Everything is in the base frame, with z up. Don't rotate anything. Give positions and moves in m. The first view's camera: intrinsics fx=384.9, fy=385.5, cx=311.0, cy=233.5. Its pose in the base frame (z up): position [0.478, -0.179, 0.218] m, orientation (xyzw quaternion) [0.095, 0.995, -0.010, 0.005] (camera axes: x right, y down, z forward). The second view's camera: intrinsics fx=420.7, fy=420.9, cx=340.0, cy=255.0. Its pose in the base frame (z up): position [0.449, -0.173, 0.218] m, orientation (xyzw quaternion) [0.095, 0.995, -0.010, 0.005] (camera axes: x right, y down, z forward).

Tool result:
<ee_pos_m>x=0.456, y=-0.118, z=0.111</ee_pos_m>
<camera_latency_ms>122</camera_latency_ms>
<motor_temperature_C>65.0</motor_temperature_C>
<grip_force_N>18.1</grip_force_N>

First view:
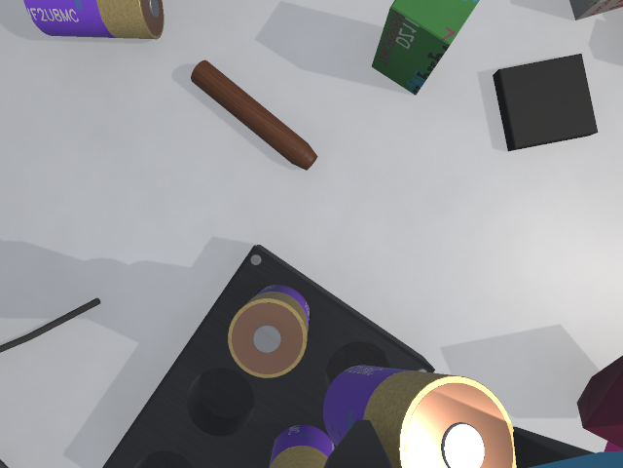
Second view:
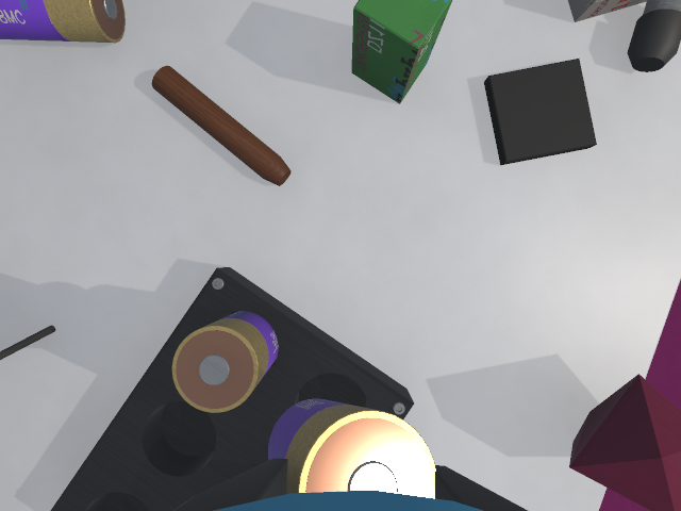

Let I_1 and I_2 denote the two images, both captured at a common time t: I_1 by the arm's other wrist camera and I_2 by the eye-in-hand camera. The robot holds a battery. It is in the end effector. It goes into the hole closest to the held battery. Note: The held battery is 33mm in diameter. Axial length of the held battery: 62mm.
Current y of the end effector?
-0.118 m

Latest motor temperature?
65.0 C
